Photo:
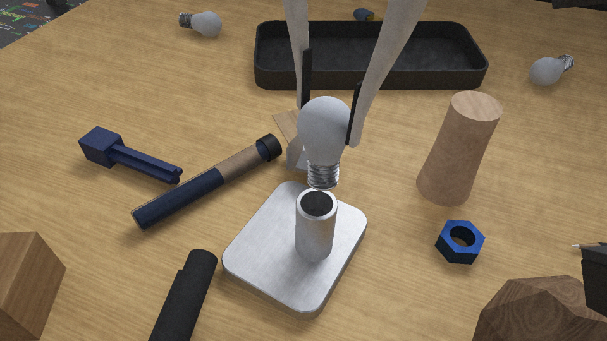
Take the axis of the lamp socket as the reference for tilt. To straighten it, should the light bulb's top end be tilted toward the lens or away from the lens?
Toward the lens, 9.3 degrees.
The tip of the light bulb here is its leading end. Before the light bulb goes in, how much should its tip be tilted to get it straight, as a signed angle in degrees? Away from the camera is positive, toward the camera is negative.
+9.3°
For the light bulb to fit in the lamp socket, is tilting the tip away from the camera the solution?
Yes
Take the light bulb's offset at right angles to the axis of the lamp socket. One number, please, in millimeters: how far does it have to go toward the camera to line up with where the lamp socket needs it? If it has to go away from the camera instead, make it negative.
+2.8 mm
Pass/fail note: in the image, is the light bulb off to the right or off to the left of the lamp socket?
Off to the right
